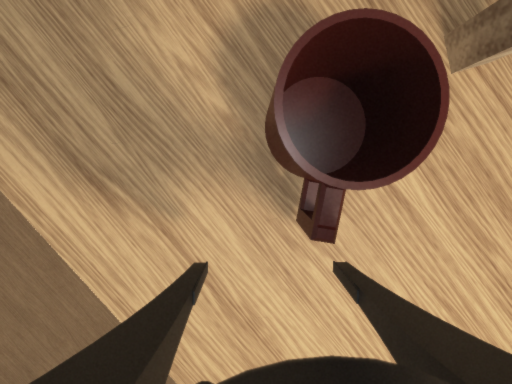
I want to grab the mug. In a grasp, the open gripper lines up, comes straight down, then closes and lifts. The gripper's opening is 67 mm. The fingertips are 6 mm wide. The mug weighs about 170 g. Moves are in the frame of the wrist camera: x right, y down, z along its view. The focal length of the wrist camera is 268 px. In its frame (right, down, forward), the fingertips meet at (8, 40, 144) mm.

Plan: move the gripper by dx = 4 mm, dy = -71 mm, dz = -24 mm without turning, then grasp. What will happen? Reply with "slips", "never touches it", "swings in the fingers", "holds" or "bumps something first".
holds

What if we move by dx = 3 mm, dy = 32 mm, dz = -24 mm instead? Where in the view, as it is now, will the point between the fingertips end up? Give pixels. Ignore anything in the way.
(279, 353)
